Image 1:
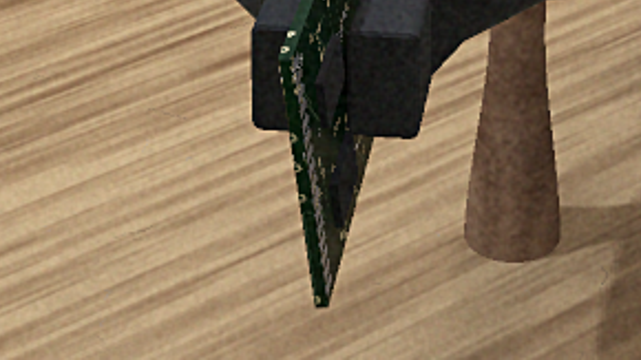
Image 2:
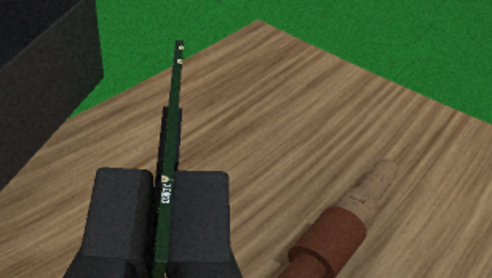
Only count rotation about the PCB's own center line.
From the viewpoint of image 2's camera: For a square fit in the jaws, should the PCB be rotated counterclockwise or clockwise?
Counterclockwise
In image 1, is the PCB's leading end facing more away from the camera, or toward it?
Toward
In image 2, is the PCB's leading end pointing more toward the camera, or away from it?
Away
